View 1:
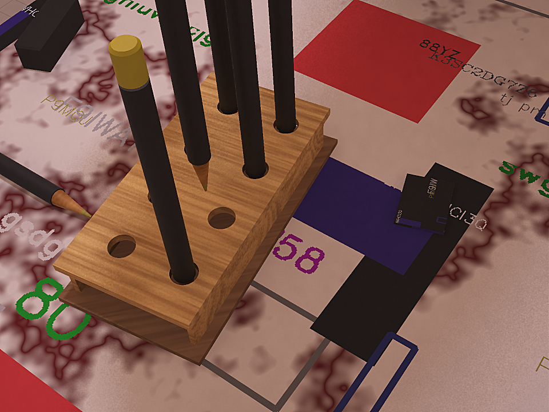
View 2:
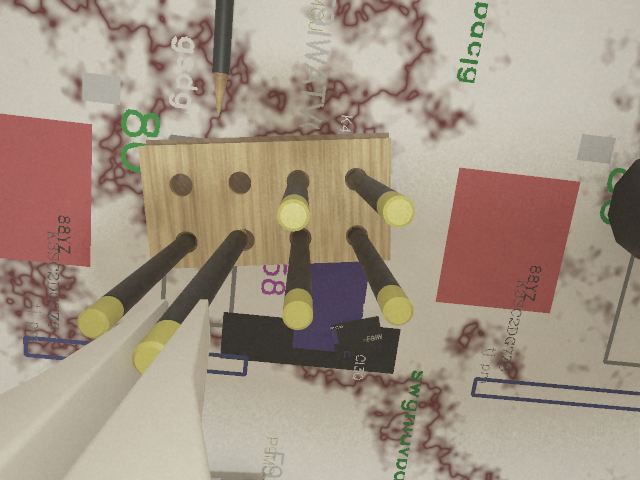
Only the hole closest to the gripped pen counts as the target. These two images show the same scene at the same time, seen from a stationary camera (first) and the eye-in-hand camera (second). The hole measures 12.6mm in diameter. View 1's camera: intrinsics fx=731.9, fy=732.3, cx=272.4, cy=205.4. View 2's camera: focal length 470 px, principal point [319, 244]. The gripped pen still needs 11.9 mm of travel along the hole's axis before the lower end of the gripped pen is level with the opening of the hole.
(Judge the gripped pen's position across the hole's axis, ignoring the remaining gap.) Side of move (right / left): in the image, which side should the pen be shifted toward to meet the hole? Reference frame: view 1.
Right

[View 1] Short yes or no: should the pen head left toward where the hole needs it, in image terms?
No

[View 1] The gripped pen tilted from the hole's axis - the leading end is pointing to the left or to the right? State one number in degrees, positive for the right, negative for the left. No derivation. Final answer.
0

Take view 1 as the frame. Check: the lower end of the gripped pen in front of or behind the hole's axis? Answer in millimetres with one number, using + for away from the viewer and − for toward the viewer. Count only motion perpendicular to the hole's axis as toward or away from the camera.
7.3

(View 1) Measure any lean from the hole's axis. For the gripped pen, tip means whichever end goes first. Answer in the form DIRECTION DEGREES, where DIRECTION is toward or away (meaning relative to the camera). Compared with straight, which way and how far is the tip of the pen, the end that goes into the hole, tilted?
away 3

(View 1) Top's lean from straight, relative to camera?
3° toward the camera.
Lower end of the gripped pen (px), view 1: [205, 190]
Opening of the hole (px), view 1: [221, 217]
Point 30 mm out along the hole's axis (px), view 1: [214, 173]
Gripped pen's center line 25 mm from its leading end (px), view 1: [198, 153]
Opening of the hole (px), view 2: [243, 240]
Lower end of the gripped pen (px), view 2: [245, 229]
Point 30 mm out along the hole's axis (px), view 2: [236, 252]
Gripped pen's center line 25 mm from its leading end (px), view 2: [237, 240]
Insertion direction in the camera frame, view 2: [-0.03, -0.22, 0.98]
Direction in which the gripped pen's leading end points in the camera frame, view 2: [0.00, -0.25, 0.97]
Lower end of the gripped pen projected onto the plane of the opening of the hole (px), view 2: [247, 225]
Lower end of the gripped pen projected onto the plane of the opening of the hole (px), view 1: [208, 207]

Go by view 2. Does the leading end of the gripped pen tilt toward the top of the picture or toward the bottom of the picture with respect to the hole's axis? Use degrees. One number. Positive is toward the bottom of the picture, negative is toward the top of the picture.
-2

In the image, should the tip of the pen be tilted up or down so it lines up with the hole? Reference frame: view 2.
down
